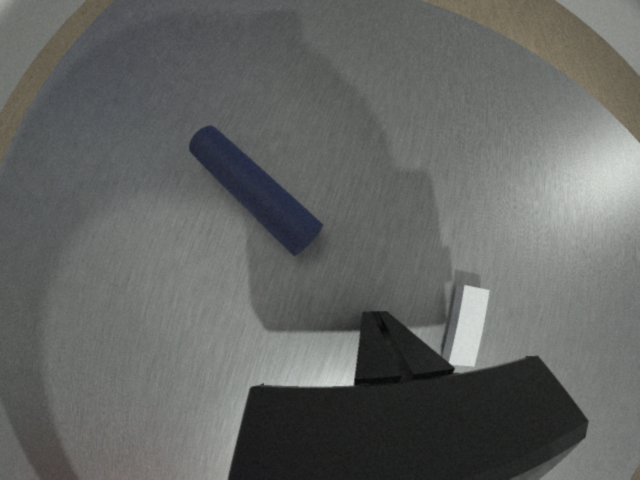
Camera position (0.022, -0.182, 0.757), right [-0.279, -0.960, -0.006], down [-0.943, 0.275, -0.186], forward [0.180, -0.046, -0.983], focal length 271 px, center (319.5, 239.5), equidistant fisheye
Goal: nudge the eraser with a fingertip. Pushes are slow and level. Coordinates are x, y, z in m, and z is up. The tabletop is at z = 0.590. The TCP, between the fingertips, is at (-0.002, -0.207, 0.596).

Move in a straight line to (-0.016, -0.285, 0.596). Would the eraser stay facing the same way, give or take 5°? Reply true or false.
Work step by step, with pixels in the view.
The push goes from (373, 317) to (484, 295).
In the view, it goes mostly right.
The center of mass is at (466, 326).
The push's line passes above the center of mass.
Pushing right, above the center of mass, turns it clockwise.
Answer: false
